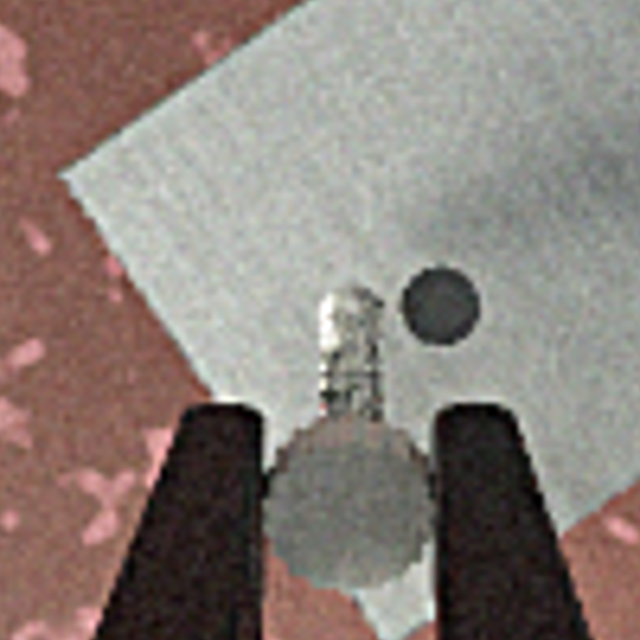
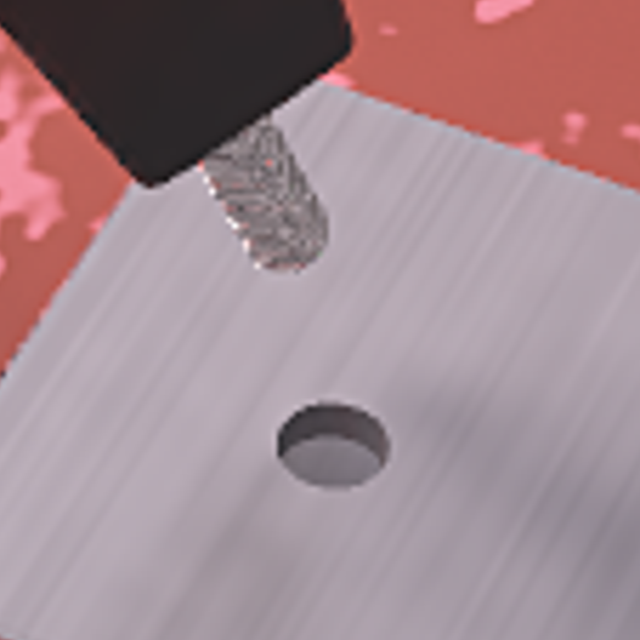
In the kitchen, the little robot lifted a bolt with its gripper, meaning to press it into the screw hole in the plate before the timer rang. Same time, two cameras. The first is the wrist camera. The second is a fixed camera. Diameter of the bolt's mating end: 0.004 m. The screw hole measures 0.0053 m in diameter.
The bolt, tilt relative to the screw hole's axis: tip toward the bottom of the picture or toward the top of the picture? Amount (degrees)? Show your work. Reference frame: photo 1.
Tip at (354, 311)
20 mm back along its center line: (350, 460)
If it were straight, that would be at (322, 323)
The difference has a component of 138.7 px toward the bottom of the picture
At about 17.76 px/mm, that's 138.7 / 17.76 = 7.8 mm
Its rear end leans asin(7.8 / 20) = 23° that way, so its tip points toward the top of the picture
Answer: Up, 23°
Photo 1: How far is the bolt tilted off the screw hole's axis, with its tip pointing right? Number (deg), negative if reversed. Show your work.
Tip at (354, 311)
20 mm back along its center line: (350, 460)
If it were straight, that would be at (322, 323)
The difference has a component of 25.2 px right
At about 17.71 px/mm, that's 25.2 / 17.71 = 1.4 mm
Its rear end leans asin(1.4 / 20) = 4° that way, so its tip points left
Answer: -4
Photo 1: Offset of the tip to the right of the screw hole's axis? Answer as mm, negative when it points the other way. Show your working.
Tip at (354, 311), screw hole at (440, 306)
Gap along the axis ≈ 9.6 mm
Pushed straight in, it lands at (366, 306)
Its miss has a component of 74.0 px left
Scale that way ≈ 15.08 px/mm
Offset = 74.0 / 15.08 = 4.9 mm
Answer: -4.9
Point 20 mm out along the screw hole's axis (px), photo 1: (421, 317)
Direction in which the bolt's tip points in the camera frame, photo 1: [0.00, -0.43, 0.90]
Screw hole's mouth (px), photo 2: (333, 445)
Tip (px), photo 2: (289, 236)
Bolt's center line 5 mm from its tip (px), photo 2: (260, 186)
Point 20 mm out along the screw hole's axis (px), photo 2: (357, 143)
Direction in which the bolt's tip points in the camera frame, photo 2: [0.34, 0.42, 0.84]
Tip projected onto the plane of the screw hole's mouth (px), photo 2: (280, 376)
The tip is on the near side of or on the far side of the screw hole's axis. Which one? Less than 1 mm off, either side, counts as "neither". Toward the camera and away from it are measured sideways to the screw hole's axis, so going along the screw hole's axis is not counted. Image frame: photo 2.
Far side
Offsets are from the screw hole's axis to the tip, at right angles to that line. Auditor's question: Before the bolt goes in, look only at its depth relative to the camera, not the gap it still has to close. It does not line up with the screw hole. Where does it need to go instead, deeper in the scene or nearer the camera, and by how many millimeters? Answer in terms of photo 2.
Nearer the camera, 4.1 mm
